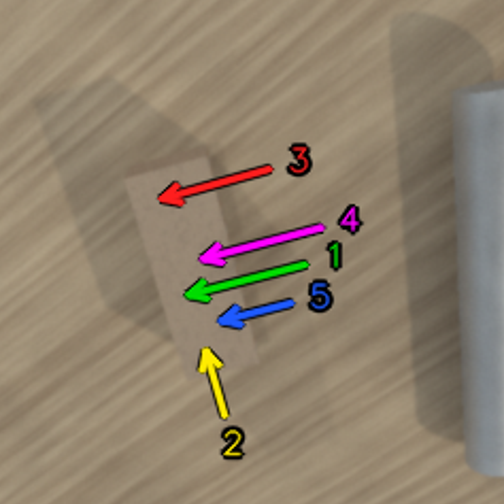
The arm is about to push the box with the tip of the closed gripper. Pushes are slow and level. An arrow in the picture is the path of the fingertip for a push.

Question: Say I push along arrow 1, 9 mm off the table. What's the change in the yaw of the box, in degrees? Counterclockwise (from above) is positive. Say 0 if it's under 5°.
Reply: -40
